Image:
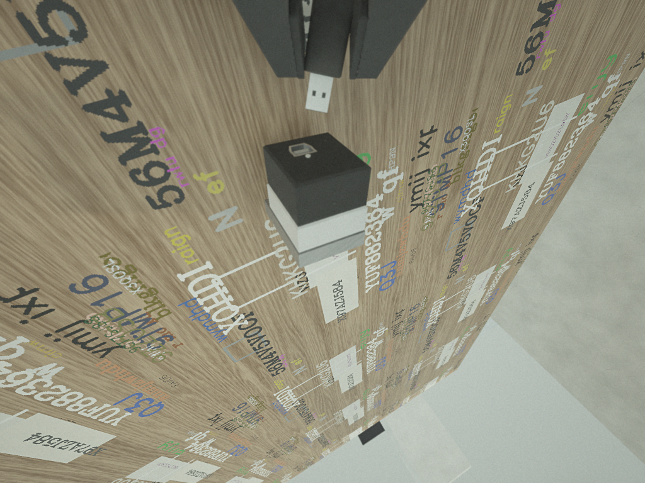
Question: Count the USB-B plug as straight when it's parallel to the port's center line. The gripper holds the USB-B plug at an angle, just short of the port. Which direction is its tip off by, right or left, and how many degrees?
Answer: Left, 11 degrees

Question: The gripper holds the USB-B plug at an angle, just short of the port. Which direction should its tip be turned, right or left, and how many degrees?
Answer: Right, 11 degrees

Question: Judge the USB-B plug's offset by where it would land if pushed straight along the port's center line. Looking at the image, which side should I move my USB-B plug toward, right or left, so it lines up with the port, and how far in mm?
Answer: Left, 6 mm

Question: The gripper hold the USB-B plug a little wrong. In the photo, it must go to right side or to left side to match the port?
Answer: Left side

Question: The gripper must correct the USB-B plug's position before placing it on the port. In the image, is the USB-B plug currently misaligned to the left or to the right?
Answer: To the right

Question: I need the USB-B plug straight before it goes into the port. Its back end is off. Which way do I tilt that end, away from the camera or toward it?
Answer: Toward the camera.

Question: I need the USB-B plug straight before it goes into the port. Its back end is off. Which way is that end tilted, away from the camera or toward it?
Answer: Away from the camera.

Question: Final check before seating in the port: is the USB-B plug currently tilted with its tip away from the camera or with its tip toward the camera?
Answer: It is tilted with its tip 11° toward the camera.
